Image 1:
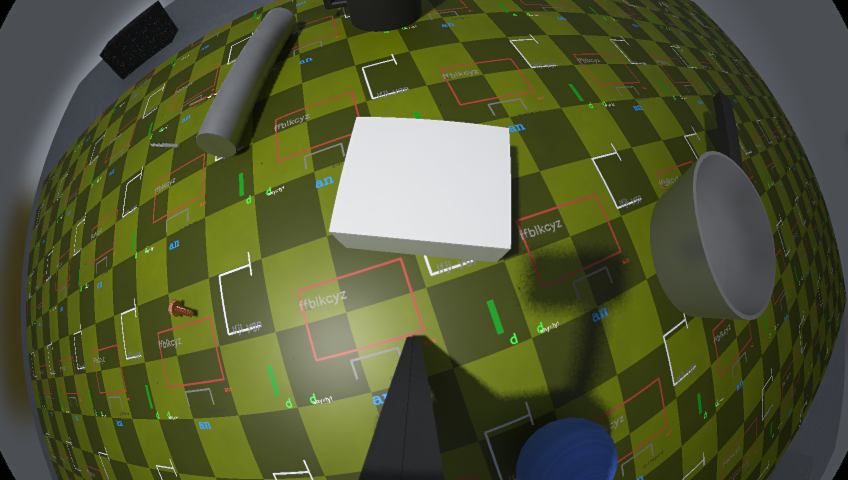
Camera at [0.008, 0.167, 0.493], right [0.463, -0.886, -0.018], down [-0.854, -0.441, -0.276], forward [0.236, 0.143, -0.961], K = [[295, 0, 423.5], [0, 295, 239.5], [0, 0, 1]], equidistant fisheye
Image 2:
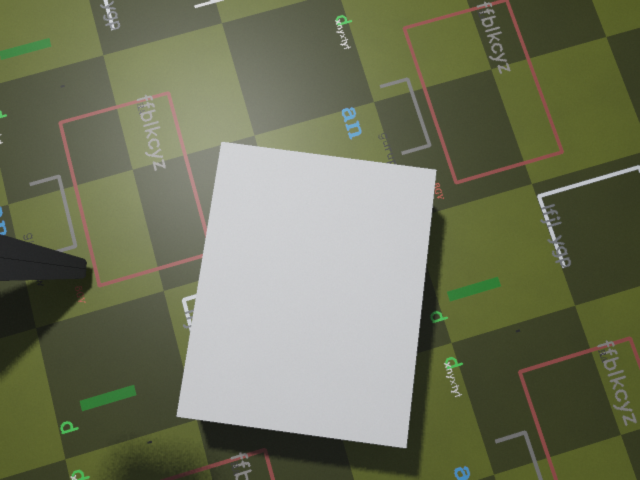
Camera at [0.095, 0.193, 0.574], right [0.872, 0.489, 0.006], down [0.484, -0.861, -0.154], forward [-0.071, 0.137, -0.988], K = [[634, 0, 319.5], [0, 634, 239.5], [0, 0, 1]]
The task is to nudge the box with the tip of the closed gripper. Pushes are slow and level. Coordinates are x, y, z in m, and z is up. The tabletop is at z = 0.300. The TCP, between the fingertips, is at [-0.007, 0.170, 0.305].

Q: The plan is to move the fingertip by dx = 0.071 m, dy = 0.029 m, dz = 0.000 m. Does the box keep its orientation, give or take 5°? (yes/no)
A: yes
